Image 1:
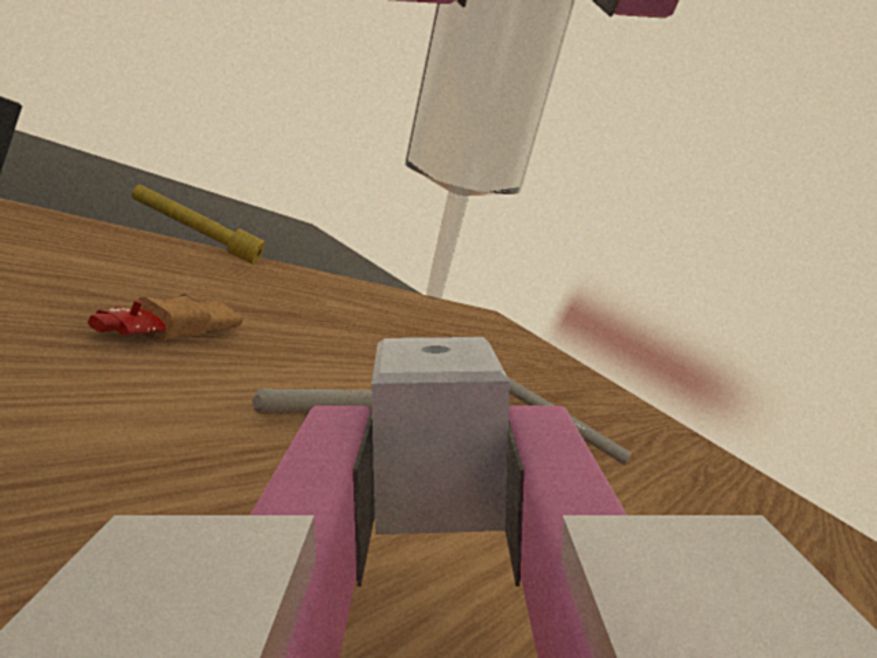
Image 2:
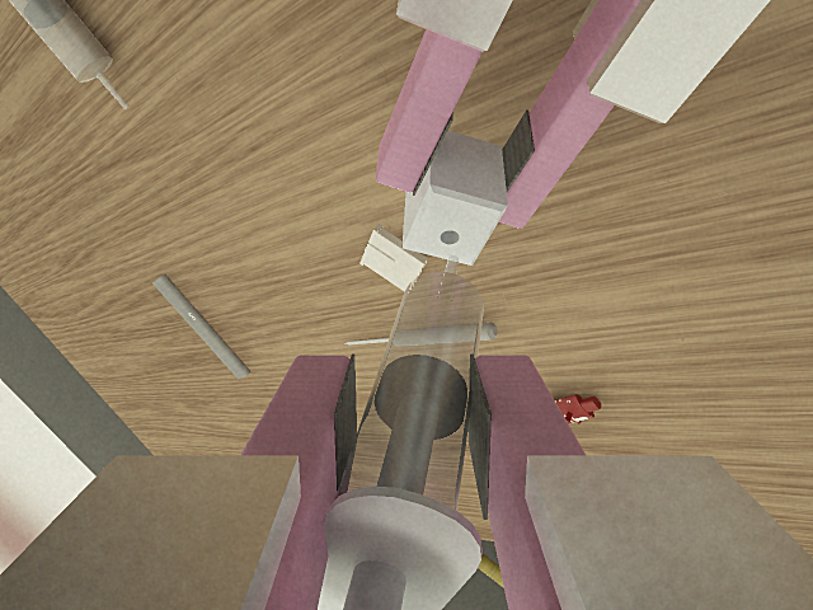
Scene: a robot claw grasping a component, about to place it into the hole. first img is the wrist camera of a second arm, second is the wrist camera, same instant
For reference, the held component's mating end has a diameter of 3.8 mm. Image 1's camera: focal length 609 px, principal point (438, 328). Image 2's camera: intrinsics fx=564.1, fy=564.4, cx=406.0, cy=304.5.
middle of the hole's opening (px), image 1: (435, 349)
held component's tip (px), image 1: (433, 296)
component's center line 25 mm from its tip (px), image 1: (465, 164)
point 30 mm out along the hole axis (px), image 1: (435, 192)
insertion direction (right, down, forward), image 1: [0.00, 0.97, 0.23]
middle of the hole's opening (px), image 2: (449, 237)
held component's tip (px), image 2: (453, 259)
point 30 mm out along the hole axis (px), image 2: (450, 315)
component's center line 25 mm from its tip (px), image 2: (441, 310)
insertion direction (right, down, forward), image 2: [0.04, -0.77, 0.63]
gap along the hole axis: 11 mm
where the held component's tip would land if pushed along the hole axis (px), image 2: (453, 233)
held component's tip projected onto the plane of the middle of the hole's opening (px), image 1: (433, 351)
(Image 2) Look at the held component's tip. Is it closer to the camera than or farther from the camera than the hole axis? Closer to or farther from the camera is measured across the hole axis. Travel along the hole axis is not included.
closer
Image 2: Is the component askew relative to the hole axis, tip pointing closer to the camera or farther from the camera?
farther
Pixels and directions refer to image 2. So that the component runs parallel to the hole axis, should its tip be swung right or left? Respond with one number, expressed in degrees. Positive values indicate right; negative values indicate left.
-7
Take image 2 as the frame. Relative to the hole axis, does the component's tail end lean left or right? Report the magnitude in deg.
7 degrees left
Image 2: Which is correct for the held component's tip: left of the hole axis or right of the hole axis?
right
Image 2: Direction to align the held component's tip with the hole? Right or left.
left
